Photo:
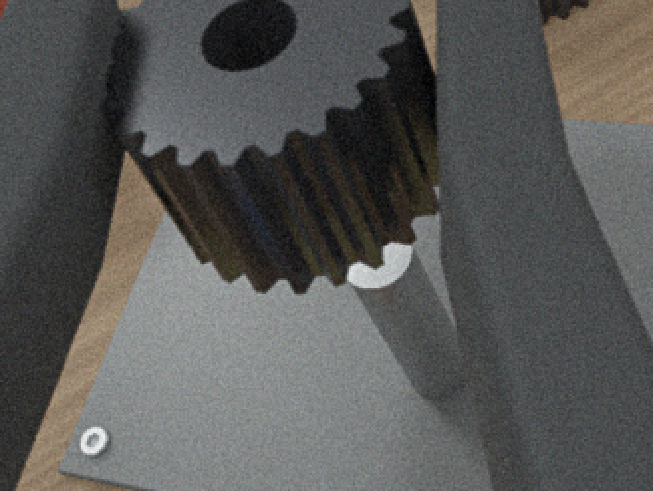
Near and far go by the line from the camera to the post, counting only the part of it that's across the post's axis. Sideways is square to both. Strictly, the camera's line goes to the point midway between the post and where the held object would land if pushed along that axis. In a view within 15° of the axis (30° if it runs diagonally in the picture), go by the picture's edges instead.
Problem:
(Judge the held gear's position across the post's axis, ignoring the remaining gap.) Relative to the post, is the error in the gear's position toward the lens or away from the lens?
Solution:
Toward the lens
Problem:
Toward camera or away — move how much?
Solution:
3.1 mm away from the camera.
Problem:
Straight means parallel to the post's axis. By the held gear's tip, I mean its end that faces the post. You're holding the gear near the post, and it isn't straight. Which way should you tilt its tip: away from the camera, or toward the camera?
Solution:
away
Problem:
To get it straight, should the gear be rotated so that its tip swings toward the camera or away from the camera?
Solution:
Away from the camera
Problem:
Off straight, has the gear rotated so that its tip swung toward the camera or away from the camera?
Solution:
Toward the camera
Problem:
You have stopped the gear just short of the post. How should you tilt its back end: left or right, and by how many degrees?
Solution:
Left, 3°
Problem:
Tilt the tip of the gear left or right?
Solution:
Right
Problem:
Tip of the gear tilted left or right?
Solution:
Left
